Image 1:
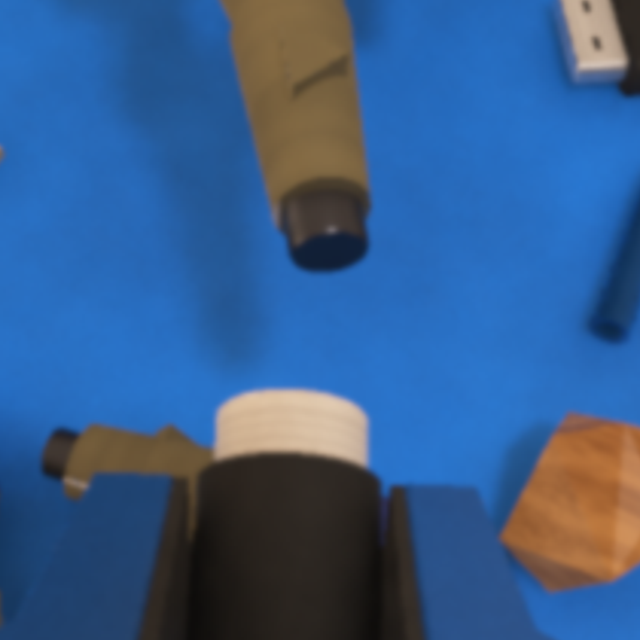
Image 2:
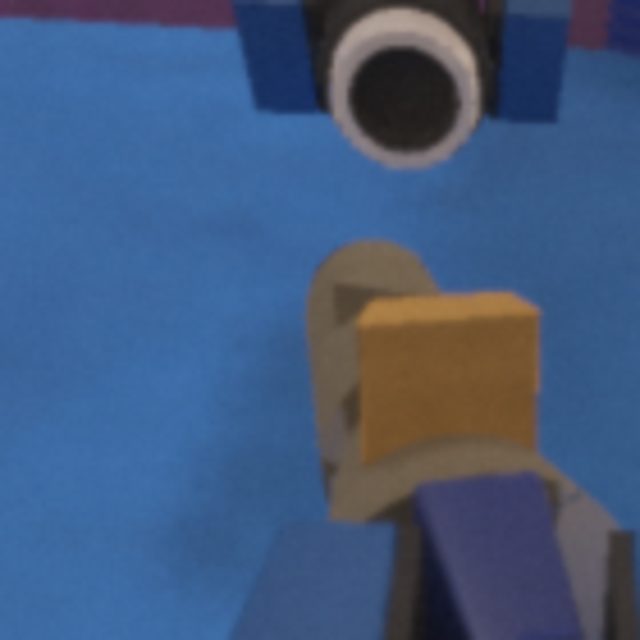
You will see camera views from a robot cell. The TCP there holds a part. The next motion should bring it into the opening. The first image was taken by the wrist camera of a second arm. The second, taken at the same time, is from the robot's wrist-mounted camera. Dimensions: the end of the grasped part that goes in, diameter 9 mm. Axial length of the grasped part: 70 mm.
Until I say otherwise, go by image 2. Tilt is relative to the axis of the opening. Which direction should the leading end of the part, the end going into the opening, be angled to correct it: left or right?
right
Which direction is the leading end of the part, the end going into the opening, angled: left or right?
left
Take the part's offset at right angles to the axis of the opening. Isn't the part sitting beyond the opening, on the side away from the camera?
Yes
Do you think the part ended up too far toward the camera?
No
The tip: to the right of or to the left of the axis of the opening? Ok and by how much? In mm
2.4 mm left
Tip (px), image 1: (329, 253)
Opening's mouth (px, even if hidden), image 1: (293, 416)
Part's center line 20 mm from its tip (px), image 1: (302, 99)
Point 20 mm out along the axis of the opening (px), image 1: (300, 228)
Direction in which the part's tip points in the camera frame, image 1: [0.18, 0.95, -0.26]
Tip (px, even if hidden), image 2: (363, 288)
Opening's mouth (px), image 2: (404, 100)
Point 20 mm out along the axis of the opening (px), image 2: (401, 177)
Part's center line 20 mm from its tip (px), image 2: (403, 402)
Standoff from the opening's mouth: 22.7 mm
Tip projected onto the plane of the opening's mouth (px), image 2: (372, 190)
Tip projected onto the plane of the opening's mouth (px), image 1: (324, 448)
